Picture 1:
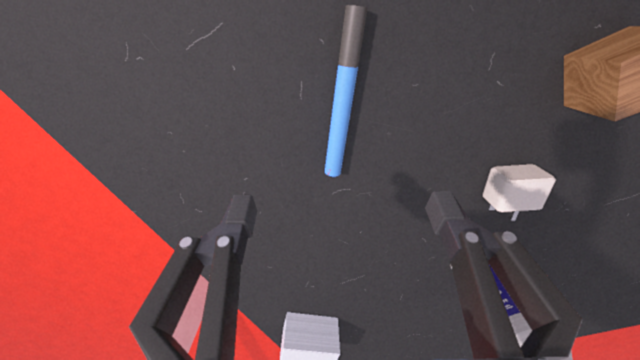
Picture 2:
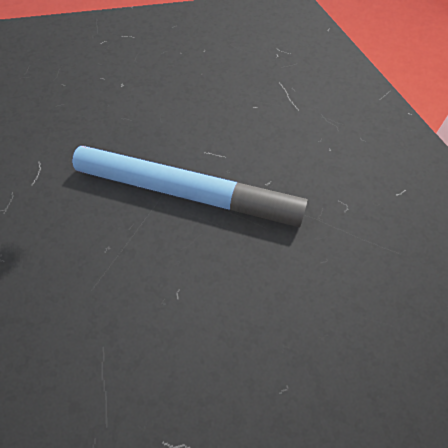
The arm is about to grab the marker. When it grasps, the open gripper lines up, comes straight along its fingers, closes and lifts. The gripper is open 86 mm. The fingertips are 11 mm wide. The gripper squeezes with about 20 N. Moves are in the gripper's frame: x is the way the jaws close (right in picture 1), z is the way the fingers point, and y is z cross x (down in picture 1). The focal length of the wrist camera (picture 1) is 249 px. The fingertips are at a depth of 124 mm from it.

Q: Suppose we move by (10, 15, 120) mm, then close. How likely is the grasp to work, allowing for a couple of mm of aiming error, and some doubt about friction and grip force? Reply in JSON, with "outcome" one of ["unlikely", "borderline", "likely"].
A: {"outcome": "likely"}
